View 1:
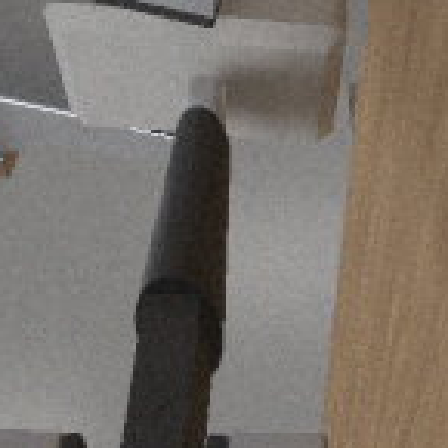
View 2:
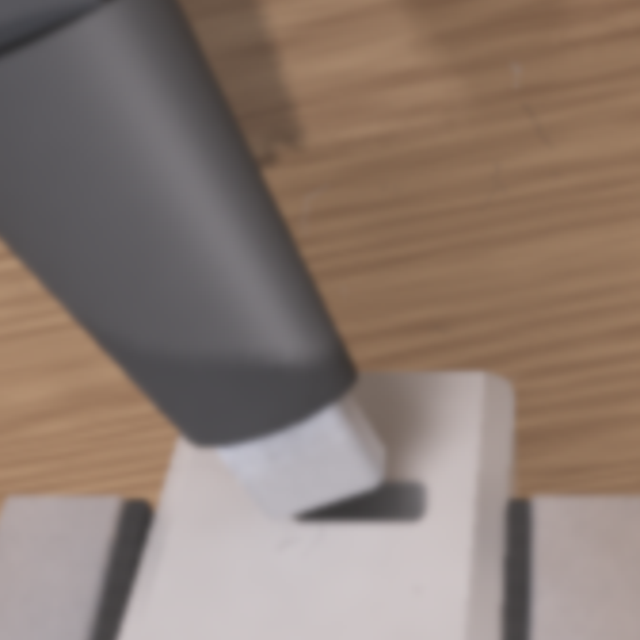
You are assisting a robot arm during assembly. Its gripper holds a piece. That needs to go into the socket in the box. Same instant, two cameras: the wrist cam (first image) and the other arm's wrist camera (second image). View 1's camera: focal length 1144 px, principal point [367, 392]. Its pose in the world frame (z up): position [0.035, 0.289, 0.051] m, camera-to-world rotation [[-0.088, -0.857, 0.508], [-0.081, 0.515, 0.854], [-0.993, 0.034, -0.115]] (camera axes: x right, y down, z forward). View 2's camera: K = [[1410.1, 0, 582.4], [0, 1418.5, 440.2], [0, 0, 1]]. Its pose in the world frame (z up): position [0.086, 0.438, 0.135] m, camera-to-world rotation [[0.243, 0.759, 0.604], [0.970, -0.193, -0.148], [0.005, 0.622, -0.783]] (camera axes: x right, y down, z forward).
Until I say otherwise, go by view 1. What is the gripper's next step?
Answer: Swing the piece's rear end 19.5° away from the camera, pivoting on its tip. Twist it 5.4° clockwise, as seen from its rear end. Move the piece 2.4 mm away from the camera. Then slide it straight in.

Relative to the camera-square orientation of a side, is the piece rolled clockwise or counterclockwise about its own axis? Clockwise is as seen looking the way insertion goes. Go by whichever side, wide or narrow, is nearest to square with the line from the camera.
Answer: Counterclockwise
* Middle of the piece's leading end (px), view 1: [208, 104]
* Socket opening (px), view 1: [209, 102]
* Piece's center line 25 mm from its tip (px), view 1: [191, 238]
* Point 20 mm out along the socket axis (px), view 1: [199, 235]
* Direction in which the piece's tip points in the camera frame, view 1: [0.00, -0.80, 0.60]
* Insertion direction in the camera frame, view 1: [0.03, -0.95, 0.30]
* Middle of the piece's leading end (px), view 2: [326, 485]
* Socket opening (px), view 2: [360, 502]
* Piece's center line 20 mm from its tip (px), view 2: [190, 287]
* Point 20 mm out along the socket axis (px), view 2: [327, 294]
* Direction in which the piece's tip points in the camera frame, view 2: [0.34, 0.67, 0.66]
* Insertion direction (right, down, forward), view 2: [0.00, 0.72, 0.69]
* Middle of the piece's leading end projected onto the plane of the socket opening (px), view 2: [329, 501]
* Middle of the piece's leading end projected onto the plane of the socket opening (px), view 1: [209, 92]

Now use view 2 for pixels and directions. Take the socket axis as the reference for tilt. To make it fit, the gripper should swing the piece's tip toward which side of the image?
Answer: Left

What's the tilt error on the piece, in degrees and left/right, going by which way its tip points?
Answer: 19.1° right
